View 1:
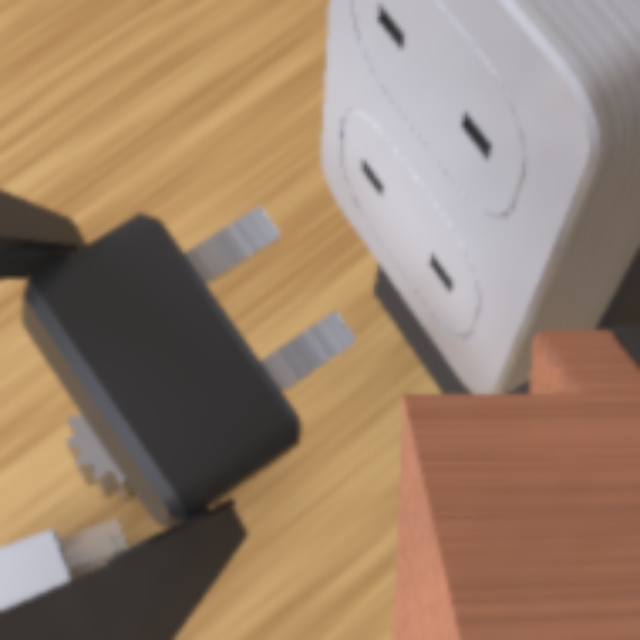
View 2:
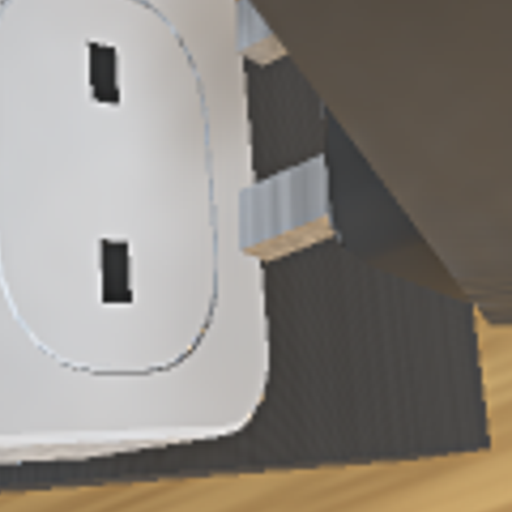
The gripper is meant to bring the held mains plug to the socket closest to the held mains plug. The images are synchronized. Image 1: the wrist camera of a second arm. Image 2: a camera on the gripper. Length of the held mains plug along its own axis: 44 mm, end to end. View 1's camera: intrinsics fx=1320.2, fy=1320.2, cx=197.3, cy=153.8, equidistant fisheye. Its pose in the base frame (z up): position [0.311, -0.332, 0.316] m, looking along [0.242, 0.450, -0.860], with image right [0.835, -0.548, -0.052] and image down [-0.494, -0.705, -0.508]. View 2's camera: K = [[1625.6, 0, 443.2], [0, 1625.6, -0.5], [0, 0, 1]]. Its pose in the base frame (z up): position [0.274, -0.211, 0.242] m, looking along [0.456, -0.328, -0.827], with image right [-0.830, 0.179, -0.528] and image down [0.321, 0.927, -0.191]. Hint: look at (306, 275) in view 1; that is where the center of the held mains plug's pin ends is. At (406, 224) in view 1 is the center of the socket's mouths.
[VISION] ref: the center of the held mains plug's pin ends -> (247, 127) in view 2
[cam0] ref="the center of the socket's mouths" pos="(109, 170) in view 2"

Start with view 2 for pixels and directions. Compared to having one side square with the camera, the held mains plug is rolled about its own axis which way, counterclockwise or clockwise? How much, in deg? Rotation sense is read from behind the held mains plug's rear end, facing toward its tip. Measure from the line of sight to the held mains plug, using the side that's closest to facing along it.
Clockwise, 35.2°
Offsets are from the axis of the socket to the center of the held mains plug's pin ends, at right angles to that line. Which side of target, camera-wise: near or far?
Near.
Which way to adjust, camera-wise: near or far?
Far.
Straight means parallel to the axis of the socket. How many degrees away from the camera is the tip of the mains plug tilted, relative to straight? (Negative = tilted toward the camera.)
2.1°
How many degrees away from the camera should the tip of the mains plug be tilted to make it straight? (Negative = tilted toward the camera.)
-2.1°
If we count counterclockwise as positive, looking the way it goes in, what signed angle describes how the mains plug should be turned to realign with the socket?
12.8°
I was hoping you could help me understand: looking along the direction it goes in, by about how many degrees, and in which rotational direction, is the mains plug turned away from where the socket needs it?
12.8° clockwise
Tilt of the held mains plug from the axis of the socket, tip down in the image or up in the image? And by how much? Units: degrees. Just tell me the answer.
Down, 7.4°
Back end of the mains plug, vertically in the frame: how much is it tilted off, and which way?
7.4°, up
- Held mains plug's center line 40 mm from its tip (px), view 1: (110, 402)
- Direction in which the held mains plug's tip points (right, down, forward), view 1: [0.81, -0.49, 0.32]
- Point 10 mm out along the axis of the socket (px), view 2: (179, 151)
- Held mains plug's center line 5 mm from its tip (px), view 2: (283, 111)
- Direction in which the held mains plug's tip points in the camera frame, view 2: [-0.78, 0.37, 0.50]
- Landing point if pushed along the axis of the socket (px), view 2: (98, 169)
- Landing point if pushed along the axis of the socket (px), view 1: (407, 220)
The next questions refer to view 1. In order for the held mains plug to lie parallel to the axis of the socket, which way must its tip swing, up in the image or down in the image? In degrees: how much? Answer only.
Down, 4.5°
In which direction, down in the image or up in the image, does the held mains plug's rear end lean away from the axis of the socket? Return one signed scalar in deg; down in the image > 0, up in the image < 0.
4.5
